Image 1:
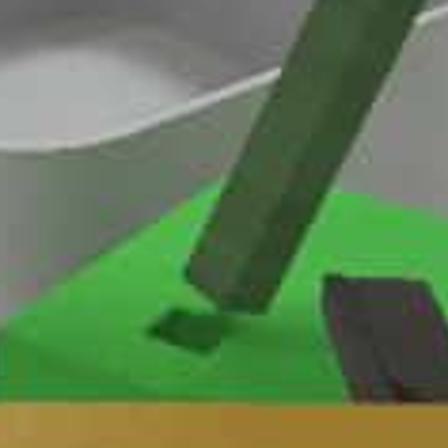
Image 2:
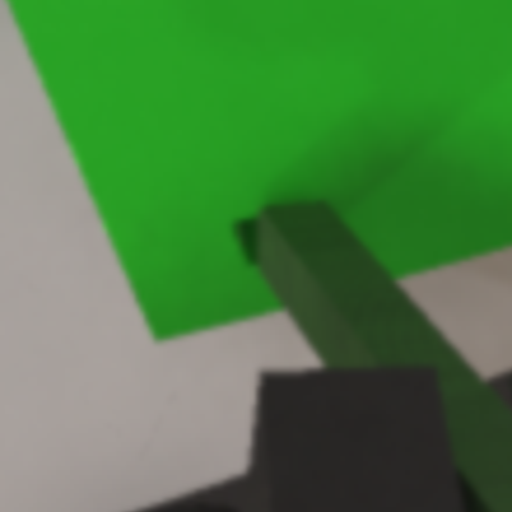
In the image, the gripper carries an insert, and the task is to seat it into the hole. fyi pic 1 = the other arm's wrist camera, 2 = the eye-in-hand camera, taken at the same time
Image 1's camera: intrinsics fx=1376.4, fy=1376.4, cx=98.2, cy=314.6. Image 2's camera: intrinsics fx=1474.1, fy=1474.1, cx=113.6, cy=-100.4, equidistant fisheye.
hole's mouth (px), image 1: [190, 328]
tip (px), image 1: [221, 297]
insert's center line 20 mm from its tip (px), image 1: [299, 142]
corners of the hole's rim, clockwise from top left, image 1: [141, 331], [177, 304], [238, 325], [204, 353]
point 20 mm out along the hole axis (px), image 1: [204, 168]
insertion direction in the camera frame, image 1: [-0.05, 0.88, 0.48]
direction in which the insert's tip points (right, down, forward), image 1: [-0.41, 0.87, 0.28]
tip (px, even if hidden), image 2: [290, 233]
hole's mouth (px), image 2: [276, 238]
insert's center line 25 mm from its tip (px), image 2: [364, 329]
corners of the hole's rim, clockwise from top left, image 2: [233, 224], [304, 205], [317, 251], [249, 269]
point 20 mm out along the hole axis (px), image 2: [305, 372]
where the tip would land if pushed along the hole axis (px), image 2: [285, 214]
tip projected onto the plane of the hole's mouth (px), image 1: [219, 321]
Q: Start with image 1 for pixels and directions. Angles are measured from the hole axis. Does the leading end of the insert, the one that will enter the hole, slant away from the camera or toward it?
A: toward
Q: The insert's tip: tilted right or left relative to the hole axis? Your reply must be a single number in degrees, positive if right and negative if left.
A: -20.4
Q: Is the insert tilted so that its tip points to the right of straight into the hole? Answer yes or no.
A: no
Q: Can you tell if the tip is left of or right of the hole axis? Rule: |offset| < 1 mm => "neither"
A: right
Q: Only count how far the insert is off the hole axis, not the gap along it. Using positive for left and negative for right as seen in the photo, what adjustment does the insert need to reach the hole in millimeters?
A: +3.2 mm
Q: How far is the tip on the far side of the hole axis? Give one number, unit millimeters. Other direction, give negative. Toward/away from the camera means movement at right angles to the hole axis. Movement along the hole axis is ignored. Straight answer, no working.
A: 2.4
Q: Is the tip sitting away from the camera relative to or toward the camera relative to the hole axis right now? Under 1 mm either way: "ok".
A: away
